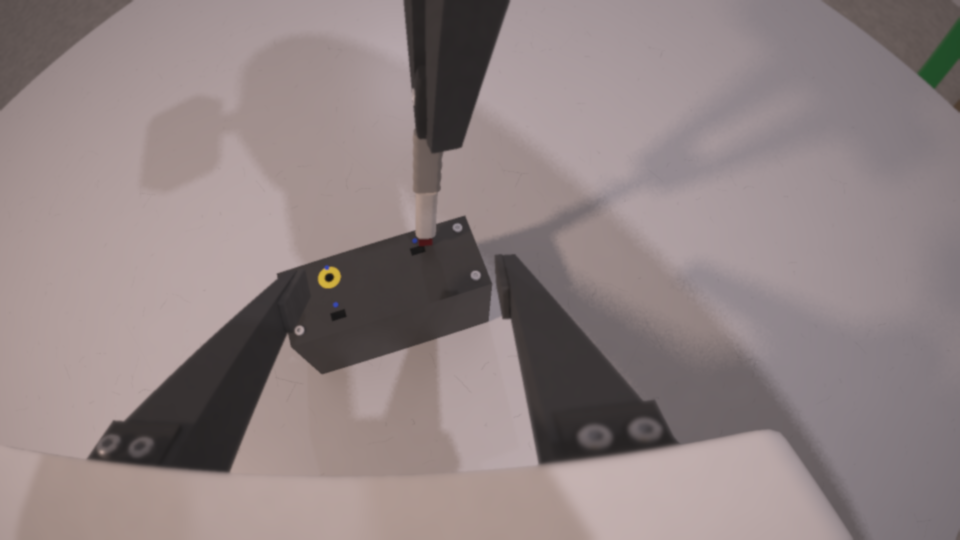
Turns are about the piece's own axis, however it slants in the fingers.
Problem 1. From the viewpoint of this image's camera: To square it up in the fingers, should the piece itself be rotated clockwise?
no
